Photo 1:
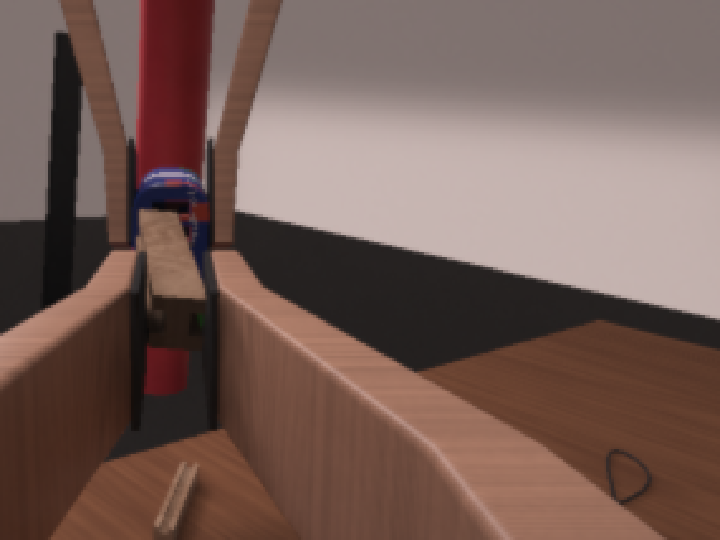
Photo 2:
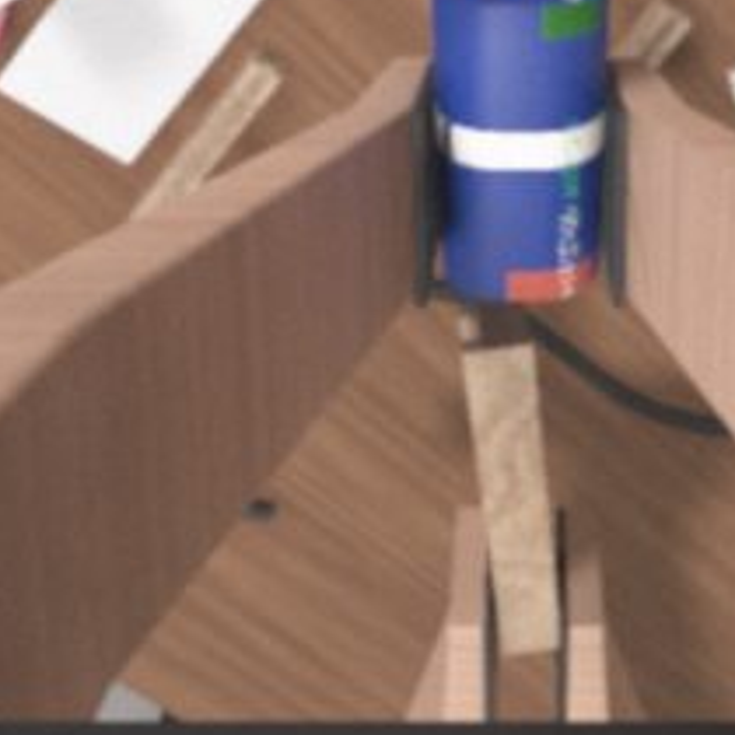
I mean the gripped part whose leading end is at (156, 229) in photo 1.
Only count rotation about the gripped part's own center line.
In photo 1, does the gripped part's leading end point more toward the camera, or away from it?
away
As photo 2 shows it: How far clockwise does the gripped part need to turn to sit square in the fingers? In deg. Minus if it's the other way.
+6
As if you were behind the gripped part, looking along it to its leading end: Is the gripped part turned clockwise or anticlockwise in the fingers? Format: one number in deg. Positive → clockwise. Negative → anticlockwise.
+6
